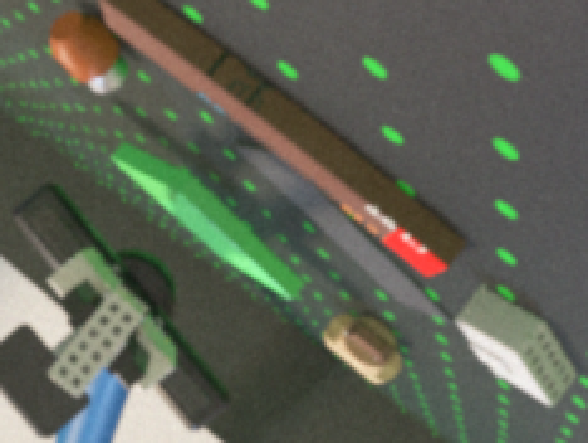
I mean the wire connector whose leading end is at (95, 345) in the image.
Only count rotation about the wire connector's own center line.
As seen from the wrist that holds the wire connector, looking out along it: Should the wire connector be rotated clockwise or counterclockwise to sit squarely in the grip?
counterclockwise
